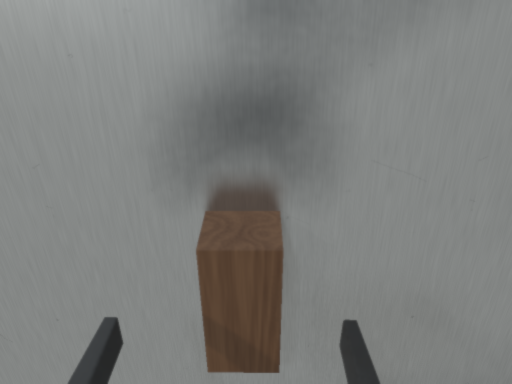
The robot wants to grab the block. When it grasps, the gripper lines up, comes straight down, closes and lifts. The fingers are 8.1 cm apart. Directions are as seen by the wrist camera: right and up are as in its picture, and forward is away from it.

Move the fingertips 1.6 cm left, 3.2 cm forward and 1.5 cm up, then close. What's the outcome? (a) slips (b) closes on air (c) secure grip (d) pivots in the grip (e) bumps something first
c

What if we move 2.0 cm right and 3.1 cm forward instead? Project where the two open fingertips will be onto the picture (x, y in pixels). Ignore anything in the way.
[189, 306] and [370, 308]

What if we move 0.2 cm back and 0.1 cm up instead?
[118, 331] and [342, 334]

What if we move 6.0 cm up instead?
[120, 168] and [341, 170]

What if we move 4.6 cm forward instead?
[153, 297] and [320, 299]

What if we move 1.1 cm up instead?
[120, 300] and [341, 303]

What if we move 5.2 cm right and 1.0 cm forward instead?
[262, 321] and [468, 324]

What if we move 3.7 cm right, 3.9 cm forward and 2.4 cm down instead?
[228, 352] and [401, 354]

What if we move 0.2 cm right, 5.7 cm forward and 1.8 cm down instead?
[162, 326] and [320, 327]
